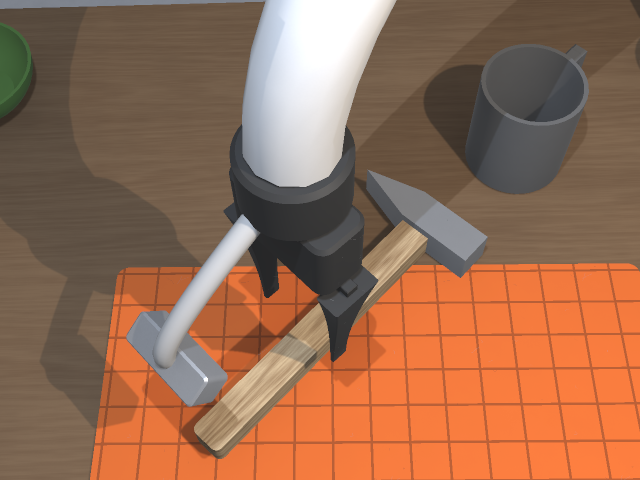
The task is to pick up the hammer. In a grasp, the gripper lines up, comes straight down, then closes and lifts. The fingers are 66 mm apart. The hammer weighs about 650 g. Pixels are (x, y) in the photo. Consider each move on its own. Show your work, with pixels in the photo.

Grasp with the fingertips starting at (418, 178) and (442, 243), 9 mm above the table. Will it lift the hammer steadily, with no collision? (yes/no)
Way in: a finger hits the hammer at (439, 232).
Answer: no

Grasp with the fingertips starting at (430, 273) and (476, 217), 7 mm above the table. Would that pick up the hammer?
Way in: clear.
The fingers overlap it by 22 mm from their tips.
Width at the pads: 28 mm
Once gripped, the pads press on it head-on.
Weight: about 650 g
Center of mass: (416, 237), 30 mm horizontally from the middle of where it's gripped
The pads can hold that.
Answer: Yes.

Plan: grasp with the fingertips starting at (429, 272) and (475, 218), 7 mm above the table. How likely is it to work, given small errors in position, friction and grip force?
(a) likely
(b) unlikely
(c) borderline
Way in: clear.
The fingers overlap it by 22 mm from their tips.
Width at the pads: 28 mm
Once gripped, the pads press on it head-on.
Weight: about 650 g
Center of mass: (416, 237), 29 mm horizontally from the middle of where it's gripped
The pads can hold that.
Answer: a
